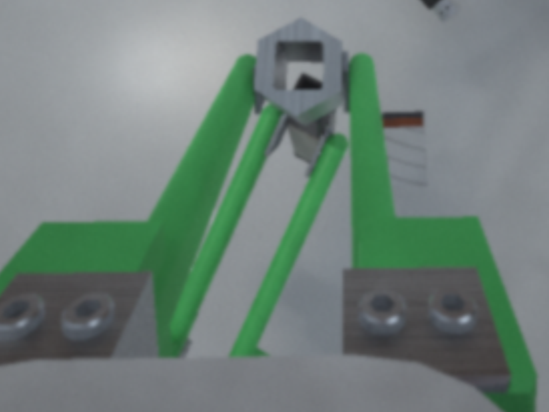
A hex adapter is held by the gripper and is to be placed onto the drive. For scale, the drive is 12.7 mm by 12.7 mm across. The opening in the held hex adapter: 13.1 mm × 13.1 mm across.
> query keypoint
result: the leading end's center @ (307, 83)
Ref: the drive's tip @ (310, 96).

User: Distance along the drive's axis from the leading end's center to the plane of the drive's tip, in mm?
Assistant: Unclear when looking along the axis: probably 0 to 15 mm. A look from the side would settle it.
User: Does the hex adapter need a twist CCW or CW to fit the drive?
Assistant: It needs a 25° twist CW.
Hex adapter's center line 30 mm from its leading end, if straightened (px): (304, 52)
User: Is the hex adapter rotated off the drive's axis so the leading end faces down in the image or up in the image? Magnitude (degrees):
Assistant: Up, 7°
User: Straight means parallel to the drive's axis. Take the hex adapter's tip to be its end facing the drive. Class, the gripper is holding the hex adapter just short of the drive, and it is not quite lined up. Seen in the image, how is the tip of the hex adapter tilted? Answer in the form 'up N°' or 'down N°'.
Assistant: up 7°
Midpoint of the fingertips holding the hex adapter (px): (305, 72)
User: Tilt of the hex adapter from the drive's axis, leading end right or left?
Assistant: Right
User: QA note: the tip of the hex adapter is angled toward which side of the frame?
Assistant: Right
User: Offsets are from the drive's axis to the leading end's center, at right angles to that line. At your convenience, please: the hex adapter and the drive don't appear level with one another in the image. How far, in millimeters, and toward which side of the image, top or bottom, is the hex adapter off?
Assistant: Toward the top, 4 mm
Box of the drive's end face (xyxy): [287, 74, 332, 118]
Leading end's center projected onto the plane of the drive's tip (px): (307, 84)
